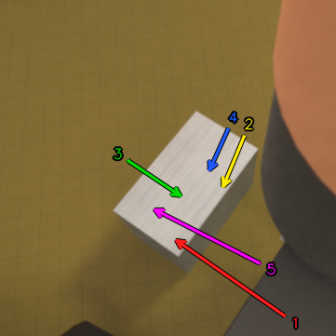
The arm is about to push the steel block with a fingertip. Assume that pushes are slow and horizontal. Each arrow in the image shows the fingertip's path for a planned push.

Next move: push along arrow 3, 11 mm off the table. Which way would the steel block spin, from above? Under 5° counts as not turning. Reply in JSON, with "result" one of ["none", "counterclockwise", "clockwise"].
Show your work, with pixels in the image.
The push goes from [128, 160] to [180, 195].
In the image, it goes mostly right.
The center of mass is at [192, 195]. Projected to the push's height, it's at [193, 203].
The push's line passes through the center of mass.
Pushing right, through the center of mass, slides it with almost no turn.
Answer: {"result": "none"}
